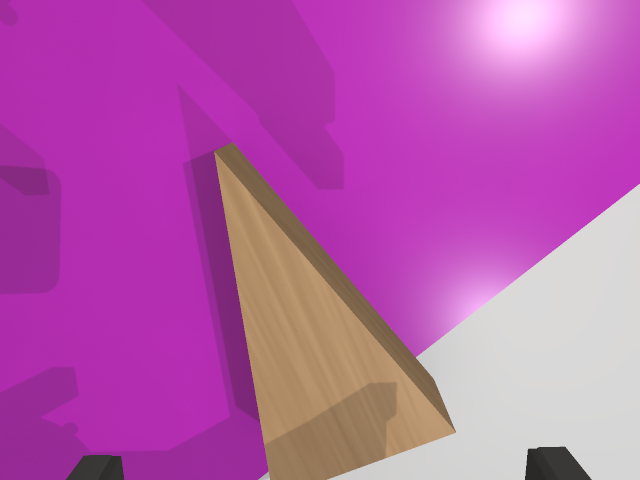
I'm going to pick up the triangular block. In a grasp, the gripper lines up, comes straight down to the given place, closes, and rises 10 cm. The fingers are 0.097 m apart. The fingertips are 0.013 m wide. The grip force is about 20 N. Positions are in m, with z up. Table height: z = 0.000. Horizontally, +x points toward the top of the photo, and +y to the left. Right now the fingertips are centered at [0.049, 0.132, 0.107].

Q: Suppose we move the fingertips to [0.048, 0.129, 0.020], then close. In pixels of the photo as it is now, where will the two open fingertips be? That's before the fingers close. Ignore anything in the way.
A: [208, 327] and [447, 323]

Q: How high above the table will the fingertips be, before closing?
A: 0.020 m

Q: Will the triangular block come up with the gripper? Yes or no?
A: Yes
